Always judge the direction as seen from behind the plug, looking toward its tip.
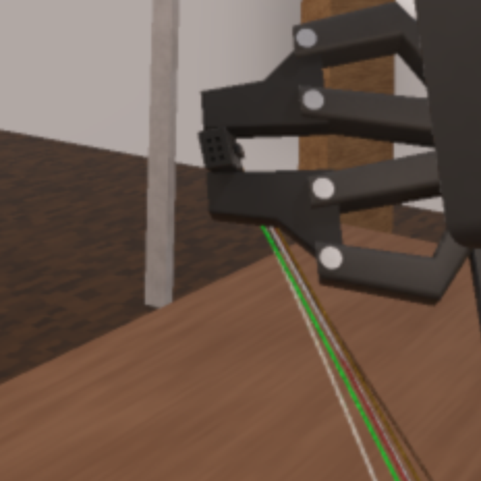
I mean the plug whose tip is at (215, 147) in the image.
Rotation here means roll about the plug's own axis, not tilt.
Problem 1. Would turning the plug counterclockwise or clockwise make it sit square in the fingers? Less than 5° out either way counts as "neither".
Counterclockwise
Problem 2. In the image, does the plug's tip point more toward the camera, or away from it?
Toward
